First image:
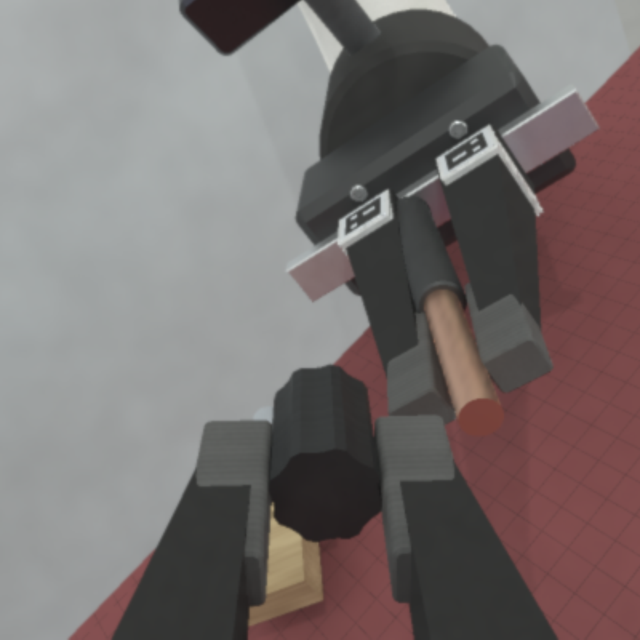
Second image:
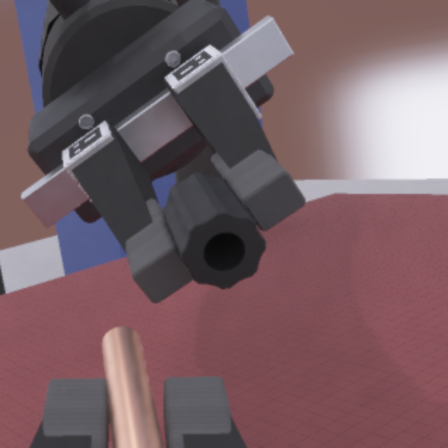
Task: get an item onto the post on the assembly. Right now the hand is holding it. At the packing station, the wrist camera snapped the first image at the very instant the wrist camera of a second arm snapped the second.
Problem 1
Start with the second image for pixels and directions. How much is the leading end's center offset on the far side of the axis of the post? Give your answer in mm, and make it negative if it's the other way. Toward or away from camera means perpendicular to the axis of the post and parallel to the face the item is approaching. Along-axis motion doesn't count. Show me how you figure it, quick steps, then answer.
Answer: The second image: leading end at (224, 251), post at (121, 344)
The first image: leading end at (322, 405), post at (480, 417)
Let g be the gap along the axis, d the offset away from the second image's camera, and s the offset to the right in the second image
s ≈ 24.6 mm
In the second image it looks 14.0 mm out along the axis: 0.52 g - 0.84 d + 0.15 s = 14.0
In the first image it looks -9.4 mm out along the axis: 0.6 g + 0.8 d - 0.02 s = -9.4
Solving: g = 0.8 mm, d = -11.8 mm
Answer: -11.8

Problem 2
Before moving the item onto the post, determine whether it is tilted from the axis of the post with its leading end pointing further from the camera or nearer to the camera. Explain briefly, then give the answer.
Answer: Leading end at (224, 251)
20 mm back along its center line: (202, 213)
If it were straight, that would be at (204, 215)
The difference has a component of 2.6 px nearer to the camera
At about 4.24 px/mm, that's 2.6 / 4.24 = 0.6 mm
Its rear end leans asin(0.6 / 20) = 2° that way, so its leading end points further from the camera
Answer: Further

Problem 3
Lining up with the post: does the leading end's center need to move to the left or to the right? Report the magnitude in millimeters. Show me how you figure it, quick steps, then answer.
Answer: Leading end at (224, 251), post at (121, 344)
Gap along the axis ≈ 0.8 mm
Pushed straight on, it lands at (225, 253)
Its miss has a component of 127.0 px to the right
Scale that way ≈ 5.17 px/mm
Offset = 127.0 / 5.17 = 24.6 mm
Answer: Left, 24.6 mm

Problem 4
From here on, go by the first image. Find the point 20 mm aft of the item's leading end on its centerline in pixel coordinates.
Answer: (325, 481)

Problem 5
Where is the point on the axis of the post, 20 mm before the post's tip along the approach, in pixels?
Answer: (508, 496)

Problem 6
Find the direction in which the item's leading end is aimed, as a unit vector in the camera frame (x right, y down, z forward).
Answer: [0.01, -0.37, 0.93]

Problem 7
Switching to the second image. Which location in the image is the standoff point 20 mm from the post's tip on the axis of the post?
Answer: (114, 298)

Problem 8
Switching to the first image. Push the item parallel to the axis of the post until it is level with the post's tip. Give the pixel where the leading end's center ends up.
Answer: (322, 403)
